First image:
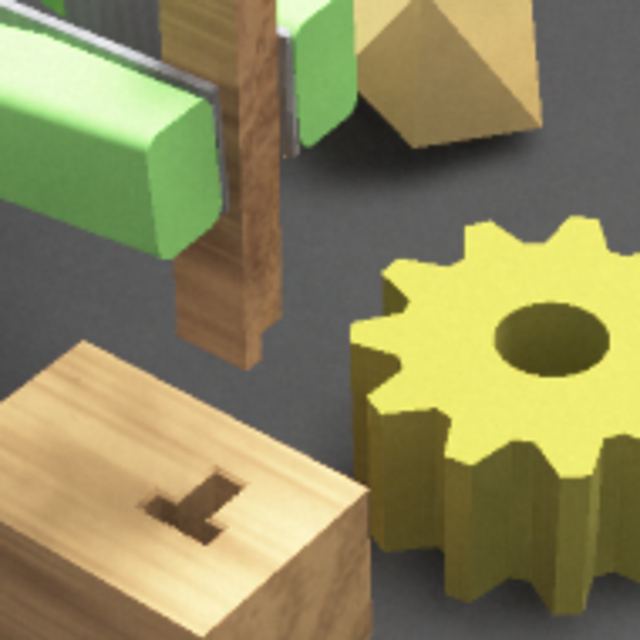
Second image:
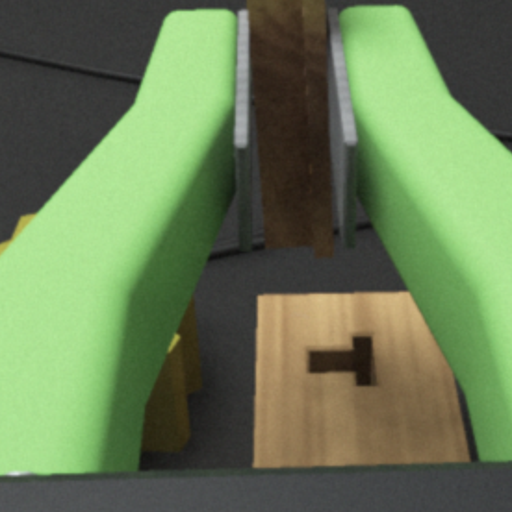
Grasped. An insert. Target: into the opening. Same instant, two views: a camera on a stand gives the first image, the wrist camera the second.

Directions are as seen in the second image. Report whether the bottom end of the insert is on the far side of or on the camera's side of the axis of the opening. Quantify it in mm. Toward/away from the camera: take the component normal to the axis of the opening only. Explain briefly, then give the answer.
The second image: tip at (298, 237), opening at (341, 358)
The first image: tip at (239, 331), opening at (201, 500)
Let g be the gap along the axis, d the offset away from the second image's camera, and s the offset to the right in the second image
s ≈ -6.2 mm
In the second image it looks 16.6 mm out along the axis: 0.69 g + 0.72 d + 0.02 s = 16.6
In the first image it looks 17.9 mm out along the axis: 0.73 g - 0.49 d - 0.47 s = 17.9
Solving: g = 22.0 mm, d = 2.2 mm
Answer: 2.2 mm to the far side
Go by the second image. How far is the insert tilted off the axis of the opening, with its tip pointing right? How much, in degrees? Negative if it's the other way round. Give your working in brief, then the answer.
Tip at (298, 237)
30 mm back along its center line: (288, 54)
If it were straight, that would be at (294, 57)
The difference has a component of 6.1 px left
At about 7.7 px/mm, that's 6.1 / 7.7 = 0.8 mm
Its tail end leans asin(0.8 / 30) = 2° that way, so its tip points right
Answer: 2
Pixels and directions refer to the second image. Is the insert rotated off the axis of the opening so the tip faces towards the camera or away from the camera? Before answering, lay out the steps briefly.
If it were straight, the insert would be seen about 50° from end-on
It's seen about 52° from end-on
Its tail end leans 52 - 50 = 2° away from the camera, so its tip points towards the camera
Answer: towards
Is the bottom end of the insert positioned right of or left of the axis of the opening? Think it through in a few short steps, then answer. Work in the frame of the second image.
Tip at (298, 237), opening at (341, 358)
Gap along the axis ≈ 21.9 mm
Pushed straight in, it lands at (301, 348)
Its miss has a component of 40.6 px left
Scale that way ≈ 6.5 px/mm
Offset = 40.6 / 6.5 = 6.2 mm
Answer: left
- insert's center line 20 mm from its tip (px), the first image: (234, 178)
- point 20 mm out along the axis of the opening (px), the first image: (187, 366)
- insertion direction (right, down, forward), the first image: [0.02, 0.65, 0.76]
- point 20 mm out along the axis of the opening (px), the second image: (342, 257)
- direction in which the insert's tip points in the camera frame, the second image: [0.05, 0.88, 0.47]
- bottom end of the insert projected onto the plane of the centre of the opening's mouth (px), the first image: (250, 479)
